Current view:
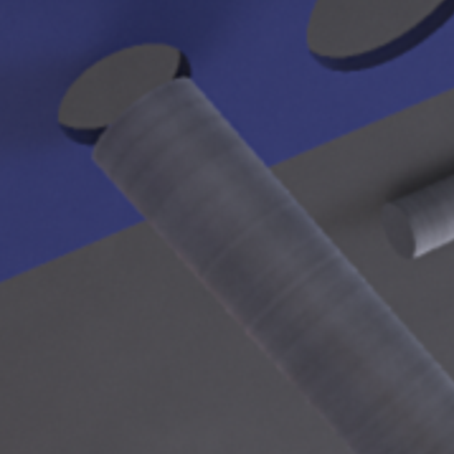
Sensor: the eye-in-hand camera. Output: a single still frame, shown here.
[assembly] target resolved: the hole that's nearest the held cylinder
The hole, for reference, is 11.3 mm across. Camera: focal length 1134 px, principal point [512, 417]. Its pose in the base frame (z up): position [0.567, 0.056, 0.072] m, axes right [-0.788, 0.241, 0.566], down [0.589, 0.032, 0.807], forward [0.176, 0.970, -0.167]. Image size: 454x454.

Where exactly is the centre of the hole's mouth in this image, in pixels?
[126, 96]
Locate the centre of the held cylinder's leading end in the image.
[143, 121]
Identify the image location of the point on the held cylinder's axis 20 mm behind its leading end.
[314, 316]
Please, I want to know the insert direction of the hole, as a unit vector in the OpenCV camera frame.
[-0.57, -0.81, 0.17]
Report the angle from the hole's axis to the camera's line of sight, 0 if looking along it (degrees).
57
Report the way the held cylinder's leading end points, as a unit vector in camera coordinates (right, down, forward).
[-0.65, -0.75, -0.10]
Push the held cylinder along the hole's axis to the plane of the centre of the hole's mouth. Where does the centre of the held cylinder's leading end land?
[127, 97]
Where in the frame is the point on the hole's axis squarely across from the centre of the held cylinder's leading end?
[143, 121]
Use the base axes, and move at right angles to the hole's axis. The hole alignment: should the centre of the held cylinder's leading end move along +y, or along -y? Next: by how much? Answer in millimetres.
0.1 mm -y
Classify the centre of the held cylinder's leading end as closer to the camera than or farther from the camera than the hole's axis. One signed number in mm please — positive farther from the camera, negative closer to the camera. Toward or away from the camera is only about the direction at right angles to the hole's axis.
0.1
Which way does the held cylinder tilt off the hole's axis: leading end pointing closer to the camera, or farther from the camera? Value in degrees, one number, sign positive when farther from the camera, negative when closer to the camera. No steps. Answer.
-14
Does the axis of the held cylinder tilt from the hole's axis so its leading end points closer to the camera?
yes
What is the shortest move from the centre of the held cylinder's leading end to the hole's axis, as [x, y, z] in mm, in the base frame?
[0.0, -0.1, 0.0]
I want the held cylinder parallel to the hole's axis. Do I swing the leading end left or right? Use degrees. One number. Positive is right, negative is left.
8
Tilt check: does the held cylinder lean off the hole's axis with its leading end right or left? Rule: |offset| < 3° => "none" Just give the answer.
left
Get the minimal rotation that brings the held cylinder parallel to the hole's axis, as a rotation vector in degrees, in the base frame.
[16, 3, 0]
